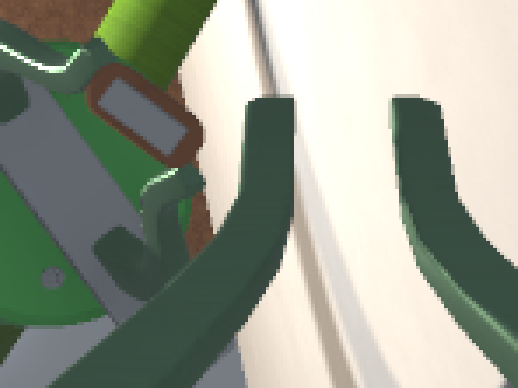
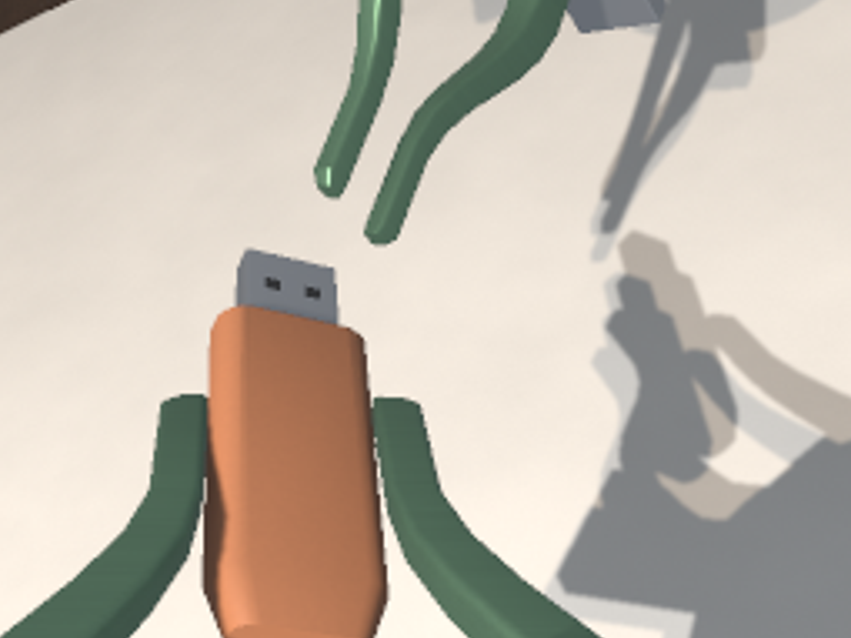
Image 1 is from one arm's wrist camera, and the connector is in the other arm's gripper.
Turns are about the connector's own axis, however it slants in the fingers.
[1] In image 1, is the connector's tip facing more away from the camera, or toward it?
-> Toward

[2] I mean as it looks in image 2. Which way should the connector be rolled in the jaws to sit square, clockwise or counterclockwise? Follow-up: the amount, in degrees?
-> Counterclockwise, 17°
